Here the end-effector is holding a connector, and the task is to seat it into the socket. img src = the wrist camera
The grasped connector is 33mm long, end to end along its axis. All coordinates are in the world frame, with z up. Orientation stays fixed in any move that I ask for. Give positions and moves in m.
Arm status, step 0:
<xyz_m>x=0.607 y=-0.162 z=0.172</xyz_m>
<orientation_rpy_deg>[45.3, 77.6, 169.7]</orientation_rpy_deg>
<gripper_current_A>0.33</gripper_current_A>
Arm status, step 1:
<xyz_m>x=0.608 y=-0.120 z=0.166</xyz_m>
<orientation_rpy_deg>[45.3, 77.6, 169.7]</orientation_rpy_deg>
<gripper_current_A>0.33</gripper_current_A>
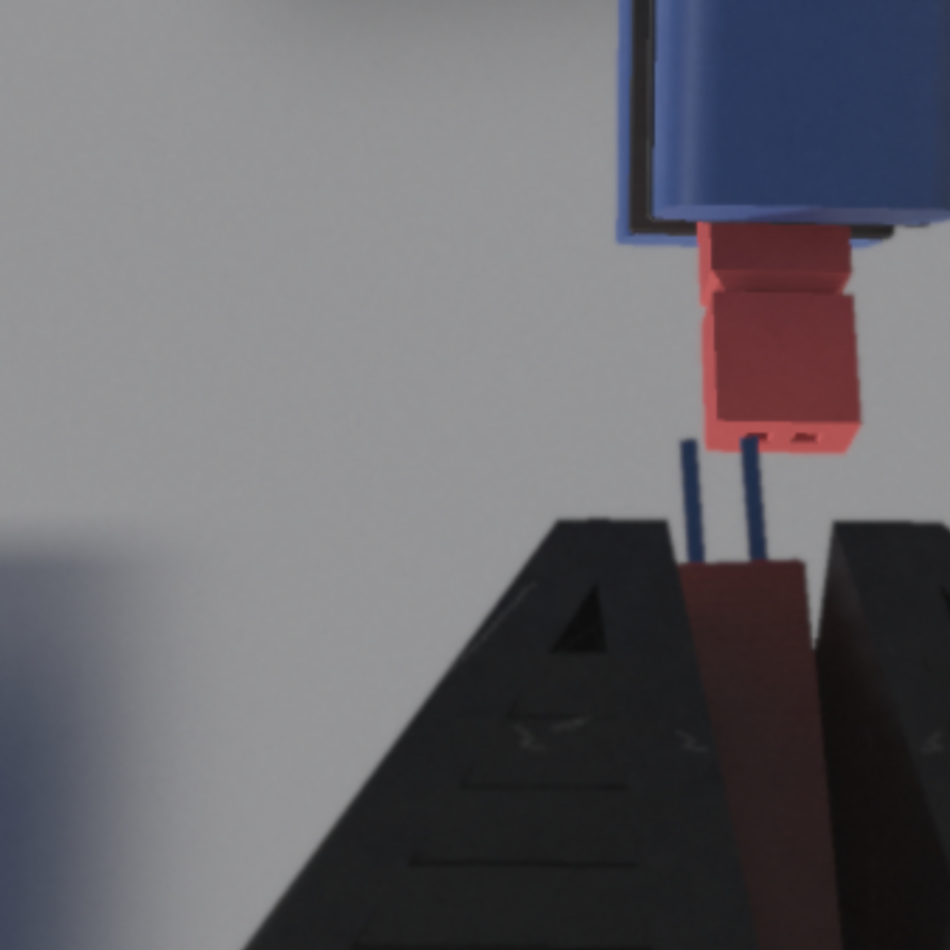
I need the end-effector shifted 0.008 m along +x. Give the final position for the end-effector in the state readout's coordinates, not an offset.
x=0.616 y=-0.120 z=0.166

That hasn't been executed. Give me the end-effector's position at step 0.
x=0.607 y=-0.162 z=0.172

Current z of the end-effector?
0.166
